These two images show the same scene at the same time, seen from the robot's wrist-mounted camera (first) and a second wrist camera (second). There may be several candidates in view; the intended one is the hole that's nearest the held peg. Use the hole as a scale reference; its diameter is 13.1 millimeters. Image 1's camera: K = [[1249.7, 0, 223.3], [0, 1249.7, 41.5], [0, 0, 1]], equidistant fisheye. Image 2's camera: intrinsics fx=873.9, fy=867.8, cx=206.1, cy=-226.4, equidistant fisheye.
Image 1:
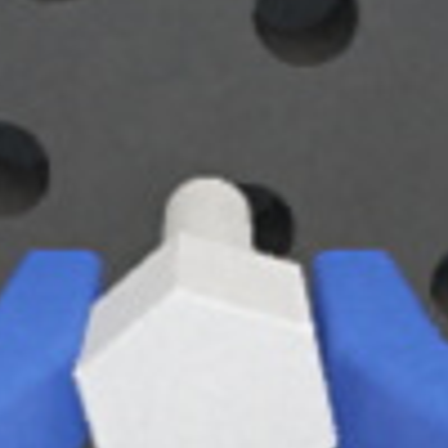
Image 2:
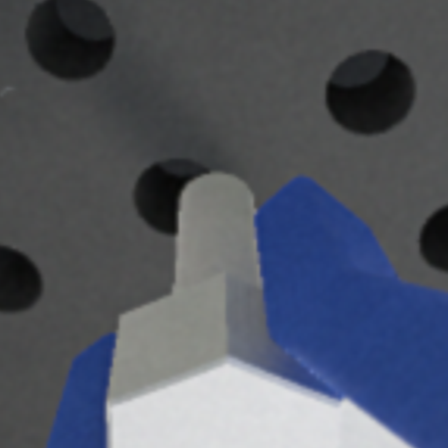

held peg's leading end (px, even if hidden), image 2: [216, 202]
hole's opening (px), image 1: [244, 232]
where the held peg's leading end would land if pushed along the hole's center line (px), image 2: [217, 192]
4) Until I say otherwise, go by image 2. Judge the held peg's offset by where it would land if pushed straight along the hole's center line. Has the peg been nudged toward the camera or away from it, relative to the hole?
Toward it
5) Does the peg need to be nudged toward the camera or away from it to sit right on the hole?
Away from it
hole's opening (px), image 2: [177, 198]
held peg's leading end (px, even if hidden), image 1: [207, 216]
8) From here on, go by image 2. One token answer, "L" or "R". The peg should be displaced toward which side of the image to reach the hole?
L
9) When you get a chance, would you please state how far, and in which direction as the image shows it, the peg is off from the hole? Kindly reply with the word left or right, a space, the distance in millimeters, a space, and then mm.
right 5.8 mm
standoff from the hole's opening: 3.5 mm
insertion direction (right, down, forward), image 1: [-0.02, -0.22, 0.97]
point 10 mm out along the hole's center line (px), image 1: [247, 262]
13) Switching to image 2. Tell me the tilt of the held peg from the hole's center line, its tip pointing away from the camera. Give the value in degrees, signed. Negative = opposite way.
-1
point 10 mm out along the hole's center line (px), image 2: [172, 228]
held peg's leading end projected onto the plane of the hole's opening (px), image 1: [206, 207]
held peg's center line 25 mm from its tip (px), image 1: [207, 290]
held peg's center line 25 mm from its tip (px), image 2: [219, 294]
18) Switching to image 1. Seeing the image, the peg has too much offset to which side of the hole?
The left
